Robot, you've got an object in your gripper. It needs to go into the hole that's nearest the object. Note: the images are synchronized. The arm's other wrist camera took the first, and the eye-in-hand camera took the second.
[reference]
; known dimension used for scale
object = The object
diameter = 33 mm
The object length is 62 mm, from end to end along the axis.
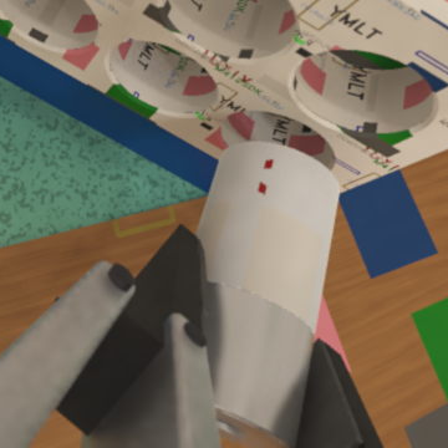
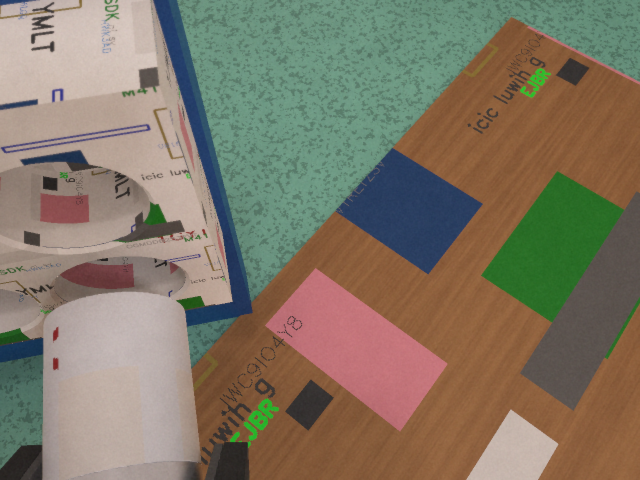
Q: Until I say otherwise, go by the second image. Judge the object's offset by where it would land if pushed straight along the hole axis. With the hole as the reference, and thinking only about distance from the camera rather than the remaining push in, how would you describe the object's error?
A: Closer to the camera than the target
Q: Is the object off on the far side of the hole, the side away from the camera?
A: No
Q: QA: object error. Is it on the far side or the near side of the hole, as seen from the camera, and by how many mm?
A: Near side, 7 mm
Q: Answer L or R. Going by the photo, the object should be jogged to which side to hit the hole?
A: R
